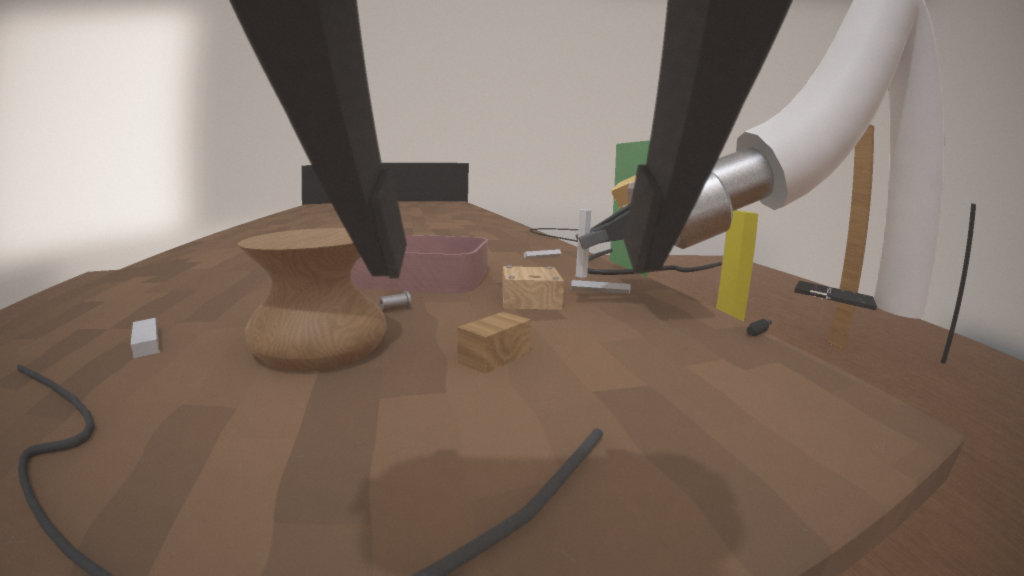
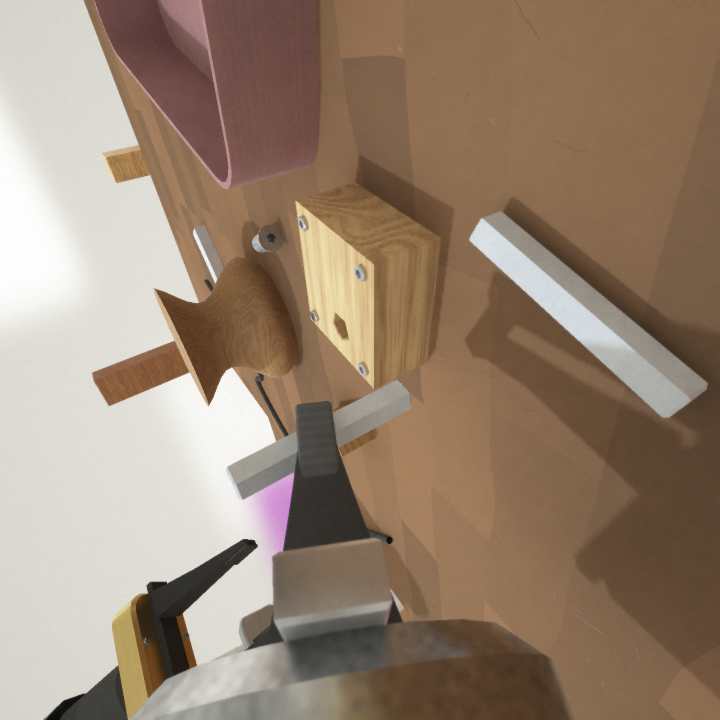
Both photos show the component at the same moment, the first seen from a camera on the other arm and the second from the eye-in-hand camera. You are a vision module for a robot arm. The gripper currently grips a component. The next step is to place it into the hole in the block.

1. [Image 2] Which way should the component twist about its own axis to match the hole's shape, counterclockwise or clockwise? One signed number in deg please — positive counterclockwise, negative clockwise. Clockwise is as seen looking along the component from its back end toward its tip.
3
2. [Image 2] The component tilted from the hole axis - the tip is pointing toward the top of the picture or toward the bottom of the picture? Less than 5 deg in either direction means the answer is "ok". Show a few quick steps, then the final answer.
Tip at (403, 393)
50 mm back along its center line: (245, 476)
If it were straight, that would be at (246, 477)
The difference has a component of 1.0 px toward the top of the picture
At about 3.93 px/mm, that's 1.0 / 3.93 = 0.3 mm
Its back end leans asin(0.3 / 50) = 0° that way
Answer: ok
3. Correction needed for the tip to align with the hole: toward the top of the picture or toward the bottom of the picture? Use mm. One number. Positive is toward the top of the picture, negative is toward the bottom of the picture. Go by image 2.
27.8
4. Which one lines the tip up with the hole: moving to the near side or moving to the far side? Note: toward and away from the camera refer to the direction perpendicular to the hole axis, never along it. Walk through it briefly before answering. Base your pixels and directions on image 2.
Image 2: tip at (403, 393), hole at (340, 327)
Image 1: tip at (581, 277), hole at (535, 276)
Let g be the gap along the axis, d the offset away from image 2's camera, and s the offset downward in image 2
s ≈ 27.8 mm
In image 2 it looks -9.4 mm out along the axis: 0.93 g + 0.36 d - 0.03 s = -9.4
In image 1 it looks 1.2 mm out along the axis: 0.98 g - 0.18 d - 0.12 s = 1.2
Solving: g = 0.2 mm, d = -24.2 mm
Answer: Far side
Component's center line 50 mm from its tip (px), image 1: (584, 214)
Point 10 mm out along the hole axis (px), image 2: (314, 338)
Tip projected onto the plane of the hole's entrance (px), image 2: (404, 393)
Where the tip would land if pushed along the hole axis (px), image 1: (581, 277)
